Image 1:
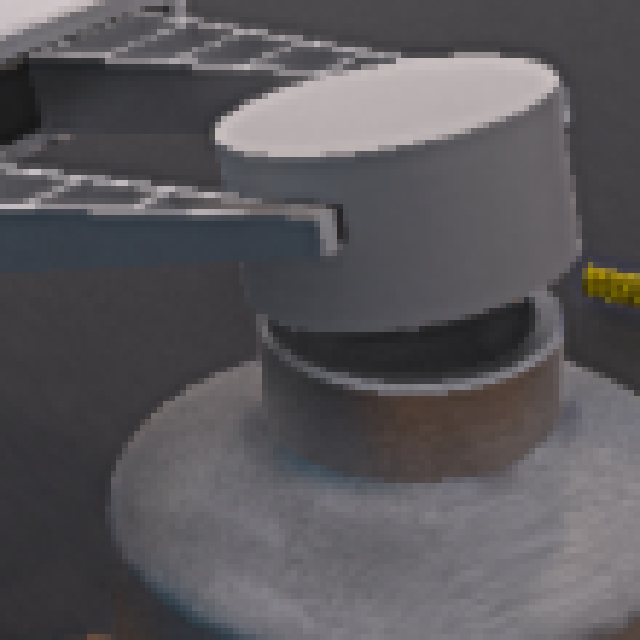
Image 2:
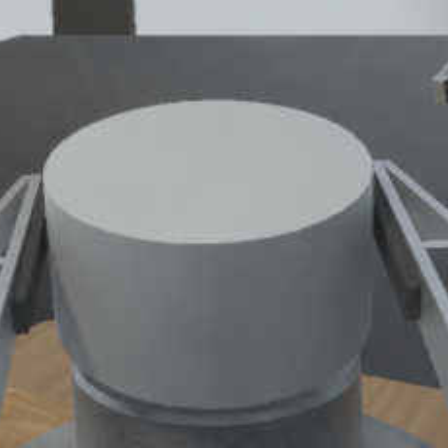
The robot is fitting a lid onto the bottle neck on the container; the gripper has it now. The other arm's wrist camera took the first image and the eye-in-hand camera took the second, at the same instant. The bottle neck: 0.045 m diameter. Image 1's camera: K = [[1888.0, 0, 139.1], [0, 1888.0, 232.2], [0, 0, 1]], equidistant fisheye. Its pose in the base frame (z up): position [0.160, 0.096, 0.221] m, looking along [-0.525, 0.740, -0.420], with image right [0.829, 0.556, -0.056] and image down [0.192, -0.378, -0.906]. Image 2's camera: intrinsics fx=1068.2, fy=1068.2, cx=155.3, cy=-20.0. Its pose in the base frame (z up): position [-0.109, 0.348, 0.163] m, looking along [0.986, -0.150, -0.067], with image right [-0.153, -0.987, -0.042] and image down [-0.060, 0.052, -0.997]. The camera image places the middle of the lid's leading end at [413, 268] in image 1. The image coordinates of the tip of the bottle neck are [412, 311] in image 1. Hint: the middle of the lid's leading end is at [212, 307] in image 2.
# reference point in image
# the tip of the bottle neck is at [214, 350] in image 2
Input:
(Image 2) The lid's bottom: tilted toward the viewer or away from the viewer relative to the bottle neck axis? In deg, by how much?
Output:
away, 12°
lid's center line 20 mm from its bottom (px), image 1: [391, 135]
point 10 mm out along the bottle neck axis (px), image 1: [412, 249]
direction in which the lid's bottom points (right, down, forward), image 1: [0.20, 0.94, 0.28]
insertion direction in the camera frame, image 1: [0.06, 0.91, 0.42]
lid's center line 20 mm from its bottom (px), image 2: [207, 191]
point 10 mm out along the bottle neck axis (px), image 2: [212, 288]
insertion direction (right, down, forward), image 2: [0.04, 1.00, 0.07]
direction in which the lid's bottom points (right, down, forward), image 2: [0.05, 0.96, 0.26]
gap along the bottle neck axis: 6.9 mm
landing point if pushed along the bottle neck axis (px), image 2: [213, 350]
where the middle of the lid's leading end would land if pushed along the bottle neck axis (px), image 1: [412, 310]
